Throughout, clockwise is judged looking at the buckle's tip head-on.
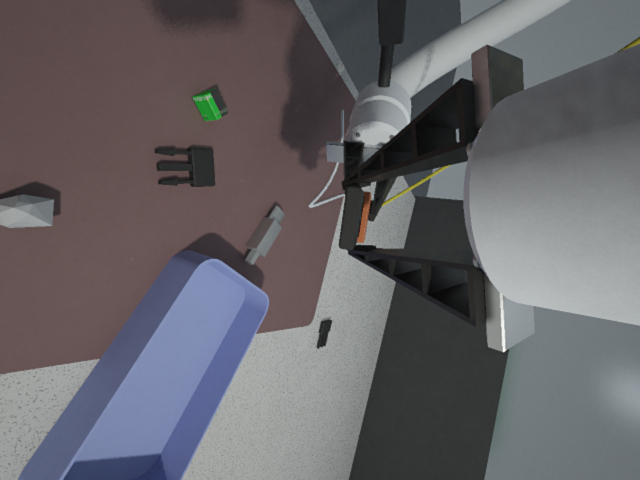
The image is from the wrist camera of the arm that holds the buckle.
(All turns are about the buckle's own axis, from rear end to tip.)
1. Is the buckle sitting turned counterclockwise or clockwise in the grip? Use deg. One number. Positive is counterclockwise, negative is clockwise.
13
